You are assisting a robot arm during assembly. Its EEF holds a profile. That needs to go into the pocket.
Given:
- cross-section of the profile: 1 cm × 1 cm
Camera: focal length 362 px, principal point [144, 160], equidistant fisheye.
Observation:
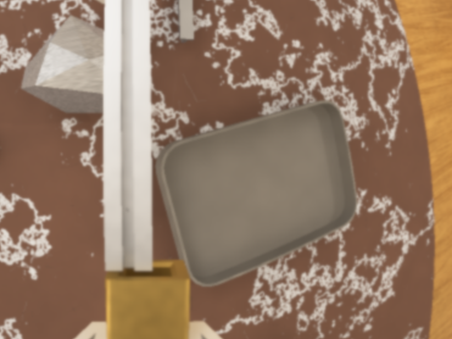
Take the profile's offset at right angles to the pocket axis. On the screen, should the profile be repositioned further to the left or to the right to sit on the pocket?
It should be repositioned further to the right.
